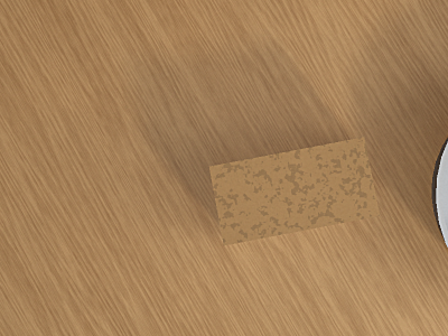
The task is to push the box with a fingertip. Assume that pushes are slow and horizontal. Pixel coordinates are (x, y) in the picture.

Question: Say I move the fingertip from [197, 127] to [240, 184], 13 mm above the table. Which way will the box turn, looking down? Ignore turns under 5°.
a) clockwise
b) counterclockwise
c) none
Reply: b
